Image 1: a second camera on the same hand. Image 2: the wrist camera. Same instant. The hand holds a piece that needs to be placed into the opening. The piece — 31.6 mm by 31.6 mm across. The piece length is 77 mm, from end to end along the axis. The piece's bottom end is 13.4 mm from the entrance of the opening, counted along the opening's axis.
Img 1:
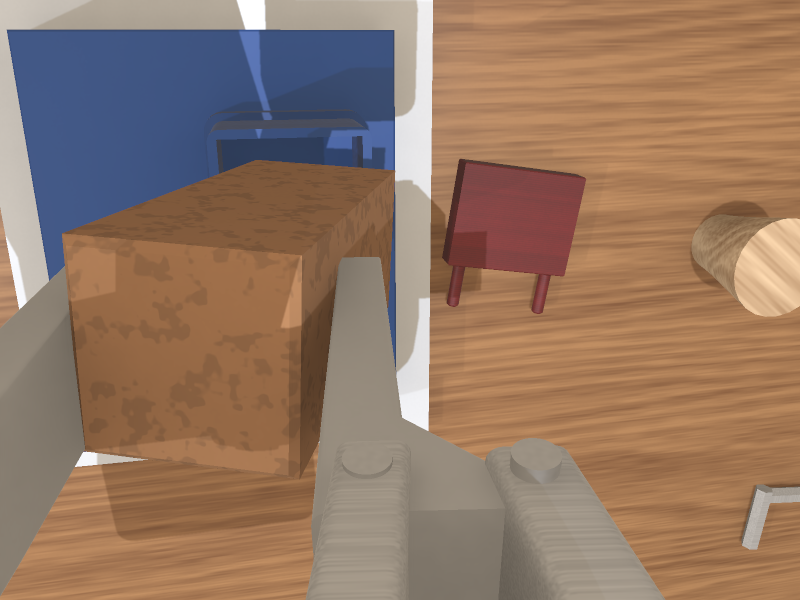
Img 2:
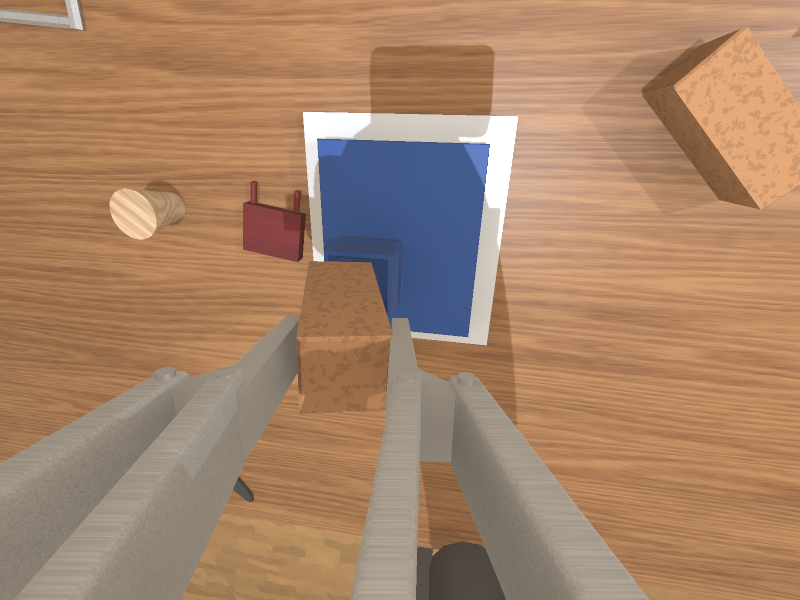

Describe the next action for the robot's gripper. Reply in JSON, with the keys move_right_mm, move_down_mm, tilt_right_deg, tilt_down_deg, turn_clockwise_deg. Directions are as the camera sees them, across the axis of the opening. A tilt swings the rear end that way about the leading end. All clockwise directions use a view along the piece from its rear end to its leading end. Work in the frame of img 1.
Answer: {"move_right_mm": -6.1, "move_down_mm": -3.0, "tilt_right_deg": 19, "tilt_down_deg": 1, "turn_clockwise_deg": -3}
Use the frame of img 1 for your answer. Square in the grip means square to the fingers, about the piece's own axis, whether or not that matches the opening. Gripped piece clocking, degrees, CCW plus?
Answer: -4°
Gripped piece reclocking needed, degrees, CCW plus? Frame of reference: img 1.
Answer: +4°
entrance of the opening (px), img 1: (294, 209)
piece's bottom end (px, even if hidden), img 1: (324, 233)
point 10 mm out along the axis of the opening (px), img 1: (296, 218)
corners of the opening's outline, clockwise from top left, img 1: (216, 139), (362, 136), (365, 272), (228, 280)
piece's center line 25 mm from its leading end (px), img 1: (293, 261)
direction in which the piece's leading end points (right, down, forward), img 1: [0.15, -0.31, 0.94]
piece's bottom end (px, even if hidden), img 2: (340, 288)
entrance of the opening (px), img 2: (358, 286)
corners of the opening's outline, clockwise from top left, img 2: (327, 254), (387, 259), (387, 315), (330, 310)
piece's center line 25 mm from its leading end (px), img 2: (341, 309)
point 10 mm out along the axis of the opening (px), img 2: (353, 292)
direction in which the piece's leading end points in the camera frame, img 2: [-0.18, -0.41, 0.90]
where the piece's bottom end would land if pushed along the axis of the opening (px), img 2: (347, 280)
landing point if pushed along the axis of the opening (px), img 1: (320, 220)
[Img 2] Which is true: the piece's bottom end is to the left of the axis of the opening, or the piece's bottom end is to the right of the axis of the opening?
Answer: left
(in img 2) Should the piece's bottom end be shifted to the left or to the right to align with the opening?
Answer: right
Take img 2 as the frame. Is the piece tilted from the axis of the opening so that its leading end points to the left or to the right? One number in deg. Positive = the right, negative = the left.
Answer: -19
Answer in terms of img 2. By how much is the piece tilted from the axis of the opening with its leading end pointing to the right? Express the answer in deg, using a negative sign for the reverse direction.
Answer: -19
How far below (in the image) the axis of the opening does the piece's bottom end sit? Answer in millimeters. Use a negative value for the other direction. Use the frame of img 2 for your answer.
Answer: -3
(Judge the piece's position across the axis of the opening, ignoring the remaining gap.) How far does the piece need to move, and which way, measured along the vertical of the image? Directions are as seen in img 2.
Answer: 3 mm toward the bottom
